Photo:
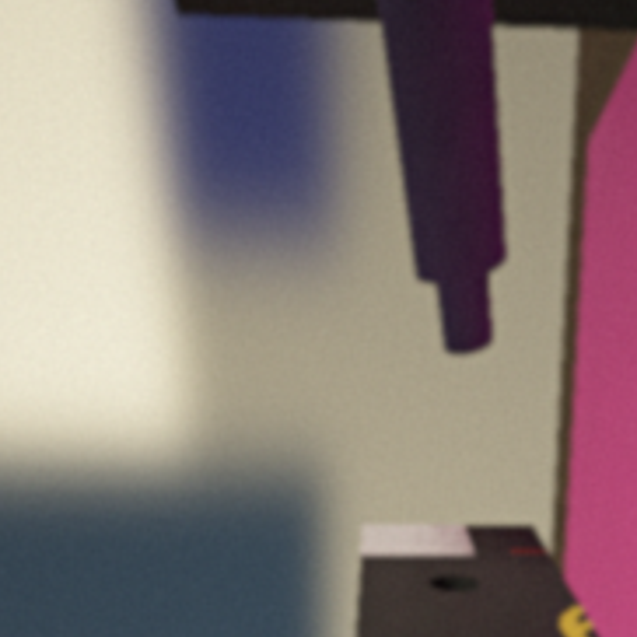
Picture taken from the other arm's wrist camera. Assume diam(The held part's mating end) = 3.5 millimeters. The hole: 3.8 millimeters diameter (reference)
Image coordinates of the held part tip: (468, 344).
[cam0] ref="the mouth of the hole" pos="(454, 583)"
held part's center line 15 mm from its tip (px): (439, 48)
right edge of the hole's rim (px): (480, 584)
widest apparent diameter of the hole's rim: 52 px
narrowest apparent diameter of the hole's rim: 16 px
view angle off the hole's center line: 72°
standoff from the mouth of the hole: 14.8 mm
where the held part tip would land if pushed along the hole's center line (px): (457, 561)
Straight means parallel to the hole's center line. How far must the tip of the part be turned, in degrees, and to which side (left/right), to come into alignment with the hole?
9 degrees, left
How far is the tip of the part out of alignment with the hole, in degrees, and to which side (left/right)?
9 degrees, right
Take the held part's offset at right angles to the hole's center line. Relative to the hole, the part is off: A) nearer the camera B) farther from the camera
B
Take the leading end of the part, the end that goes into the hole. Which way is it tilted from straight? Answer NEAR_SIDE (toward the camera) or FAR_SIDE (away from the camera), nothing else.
FAR_SIDE
